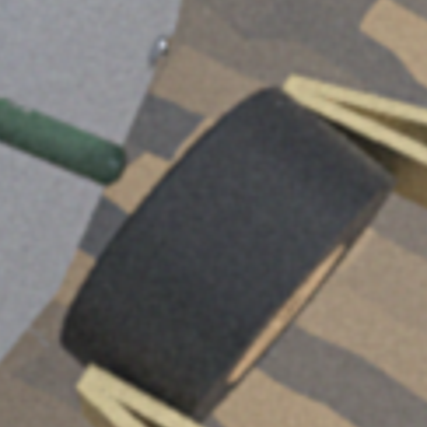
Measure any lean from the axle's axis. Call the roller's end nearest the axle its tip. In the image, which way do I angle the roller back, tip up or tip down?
Tip down
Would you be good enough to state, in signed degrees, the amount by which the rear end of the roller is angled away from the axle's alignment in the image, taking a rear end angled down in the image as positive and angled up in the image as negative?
+17°
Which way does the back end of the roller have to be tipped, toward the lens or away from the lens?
Toward the lens
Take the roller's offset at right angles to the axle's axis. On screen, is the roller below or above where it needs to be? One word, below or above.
below
